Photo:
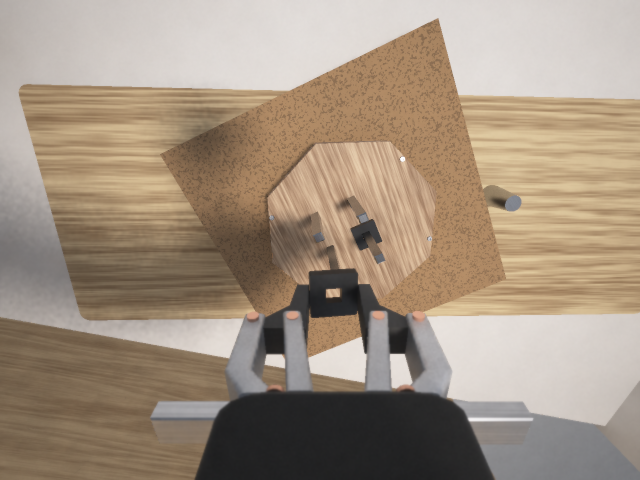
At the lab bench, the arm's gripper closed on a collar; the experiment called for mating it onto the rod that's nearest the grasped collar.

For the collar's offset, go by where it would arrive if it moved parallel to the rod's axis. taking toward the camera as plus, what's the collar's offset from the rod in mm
+2 mm
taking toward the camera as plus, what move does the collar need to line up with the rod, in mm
-2 mm
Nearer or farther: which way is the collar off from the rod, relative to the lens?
Nearer
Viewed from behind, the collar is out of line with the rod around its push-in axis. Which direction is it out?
Clockwise
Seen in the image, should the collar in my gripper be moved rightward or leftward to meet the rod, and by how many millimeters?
Leftward, 3 mm
